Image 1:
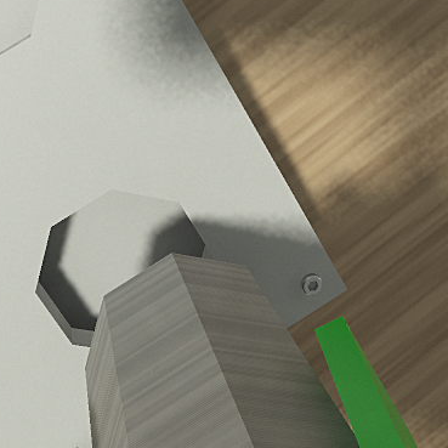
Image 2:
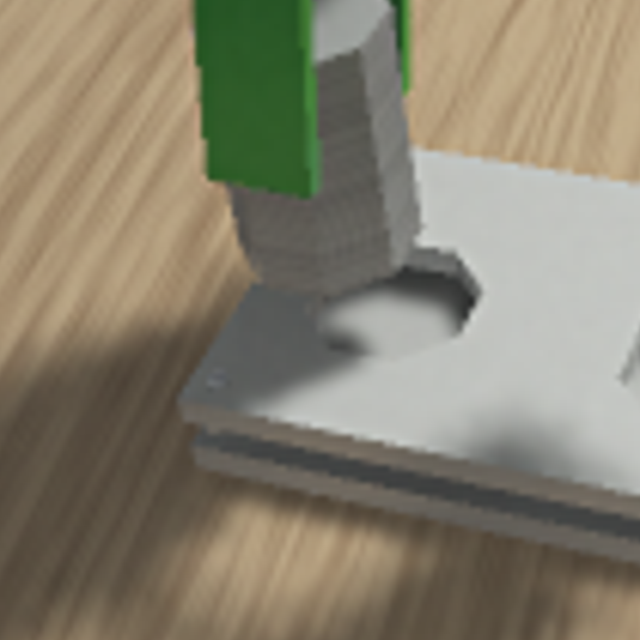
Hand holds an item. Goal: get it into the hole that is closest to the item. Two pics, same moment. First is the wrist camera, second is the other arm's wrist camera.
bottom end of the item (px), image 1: (185, 345)
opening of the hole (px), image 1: (125, 274)
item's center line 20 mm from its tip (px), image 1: (216, 432)
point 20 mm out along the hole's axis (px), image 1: (139, 334)
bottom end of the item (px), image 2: (330, 237)
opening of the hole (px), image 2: (393, 299)
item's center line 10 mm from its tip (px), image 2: (322, 193)
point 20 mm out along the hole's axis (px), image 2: (380, 213)
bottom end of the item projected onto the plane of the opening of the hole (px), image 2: (343, 306)
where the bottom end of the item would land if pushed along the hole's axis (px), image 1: (167, 295)
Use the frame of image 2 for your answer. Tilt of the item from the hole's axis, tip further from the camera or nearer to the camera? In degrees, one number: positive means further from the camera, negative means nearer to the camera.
0
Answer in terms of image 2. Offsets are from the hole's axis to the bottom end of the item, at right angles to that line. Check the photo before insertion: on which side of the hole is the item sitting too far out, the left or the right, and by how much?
The left, 9 mm
